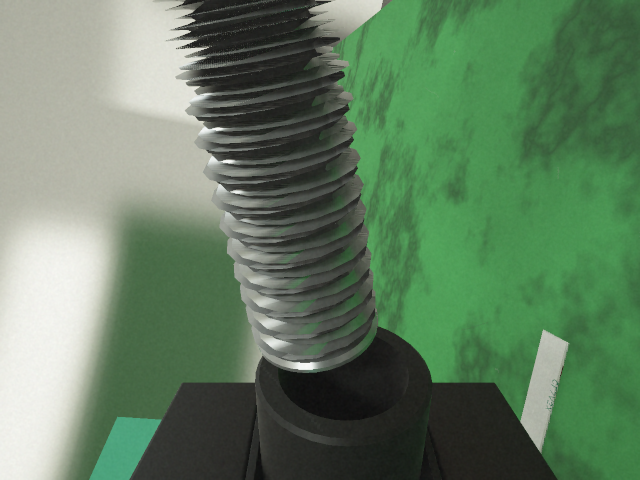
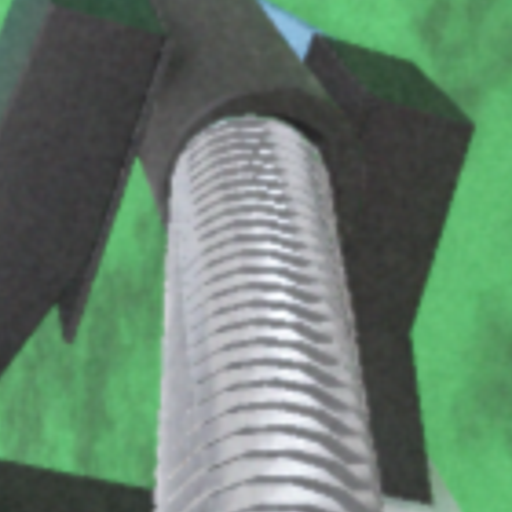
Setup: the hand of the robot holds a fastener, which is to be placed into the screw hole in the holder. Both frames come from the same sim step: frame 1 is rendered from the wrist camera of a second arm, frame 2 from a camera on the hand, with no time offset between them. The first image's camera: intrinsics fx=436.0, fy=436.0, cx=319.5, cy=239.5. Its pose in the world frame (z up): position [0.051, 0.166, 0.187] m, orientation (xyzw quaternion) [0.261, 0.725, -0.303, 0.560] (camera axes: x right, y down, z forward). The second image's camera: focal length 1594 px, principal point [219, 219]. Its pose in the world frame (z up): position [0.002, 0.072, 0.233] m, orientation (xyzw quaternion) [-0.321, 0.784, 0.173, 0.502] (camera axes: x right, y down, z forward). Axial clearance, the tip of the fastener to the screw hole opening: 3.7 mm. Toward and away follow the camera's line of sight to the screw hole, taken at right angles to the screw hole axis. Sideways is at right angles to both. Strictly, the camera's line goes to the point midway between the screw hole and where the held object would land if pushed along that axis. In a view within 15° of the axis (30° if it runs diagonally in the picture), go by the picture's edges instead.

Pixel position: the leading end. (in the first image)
[317, 329]

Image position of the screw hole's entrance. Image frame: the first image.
[343, 368]

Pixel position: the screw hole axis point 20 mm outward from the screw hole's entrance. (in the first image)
[348, 166]

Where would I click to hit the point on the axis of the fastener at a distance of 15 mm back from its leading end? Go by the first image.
[287, 184]

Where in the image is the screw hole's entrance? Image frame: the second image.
[263, 188]

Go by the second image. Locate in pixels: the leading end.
[249, 185]

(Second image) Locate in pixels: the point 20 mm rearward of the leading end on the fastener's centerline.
[256, 306]

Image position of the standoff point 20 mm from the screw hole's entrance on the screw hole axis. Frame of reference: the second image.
[323, 300]

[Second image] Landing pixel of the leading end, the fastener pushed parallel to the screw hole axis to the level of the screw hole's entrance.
[239, 167]

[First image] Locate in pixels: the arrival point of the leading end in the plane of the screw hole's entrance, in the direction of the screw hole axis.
[317, 360]

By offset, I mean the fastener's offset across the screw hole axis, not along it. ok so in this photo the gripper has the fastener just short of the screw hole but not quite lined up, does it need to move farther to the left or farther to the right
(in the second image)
farther to the right

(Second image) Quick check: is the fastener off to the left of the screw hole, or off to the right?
It's off to the left.

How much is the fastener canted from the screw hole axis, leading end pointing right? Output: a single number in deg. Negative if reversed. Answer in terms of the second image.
9.1

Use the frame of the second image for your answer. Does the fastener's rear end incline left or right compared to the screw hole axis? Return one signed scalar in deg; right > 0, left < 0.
-9.1

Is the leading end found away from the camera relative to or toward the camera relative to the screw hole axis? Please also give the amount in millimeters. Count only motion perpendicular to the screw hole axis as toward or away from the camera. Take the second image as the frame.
3 mm toward

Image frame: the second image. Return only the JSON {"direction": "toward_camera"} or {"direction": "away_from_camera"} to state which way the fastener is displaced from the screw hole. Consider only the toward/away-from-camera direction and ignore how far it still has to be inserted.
{"direction": "toward_camera"}

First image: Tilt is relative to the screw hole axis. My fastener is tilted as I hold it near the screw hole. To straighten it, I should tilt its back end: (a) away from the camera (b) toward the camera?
a

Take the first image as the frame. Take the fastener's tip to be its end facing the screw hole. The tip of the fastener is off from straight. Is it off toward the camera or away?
away

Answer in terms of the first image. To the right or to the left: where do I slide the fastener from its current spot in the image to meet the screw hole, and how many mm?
To the right, 3 mm

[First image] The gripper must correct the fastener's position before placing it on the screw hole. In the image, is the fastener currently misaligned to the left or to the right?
To the left
